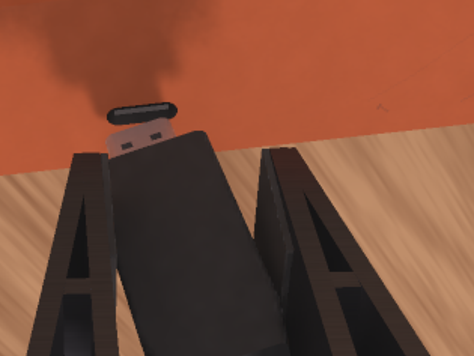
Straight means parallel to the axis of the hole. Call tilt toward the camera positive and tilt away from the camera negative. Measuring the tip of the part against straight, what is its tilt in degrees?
-2°

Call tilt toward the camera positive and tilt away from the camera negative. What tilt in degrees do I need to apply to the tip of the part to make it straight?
+2°

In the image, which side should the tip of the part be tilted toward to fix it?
Right

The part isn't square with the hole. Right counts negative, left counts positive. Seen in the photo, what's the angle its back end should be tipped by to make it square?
9°

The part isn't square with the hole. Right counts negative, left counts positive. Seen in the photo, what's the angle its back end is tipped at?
-9°

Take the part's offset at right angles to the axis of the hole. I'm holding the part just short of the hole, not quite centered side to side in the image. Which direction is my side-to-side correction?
Rightward.

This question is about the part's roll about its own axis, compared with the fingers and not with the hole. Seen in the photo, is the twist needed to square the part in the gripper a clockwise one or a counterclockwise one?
It's a clockwise twist.

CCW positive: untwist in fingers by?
-15°

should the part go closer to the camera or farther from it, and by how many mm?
closer to the camera, 1.3 mm

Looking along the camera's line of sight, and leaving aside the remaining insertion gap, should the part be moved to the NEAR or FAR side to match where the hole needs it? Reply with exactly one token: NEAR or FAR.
NEAR

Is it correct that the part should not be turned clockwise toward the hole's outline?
No
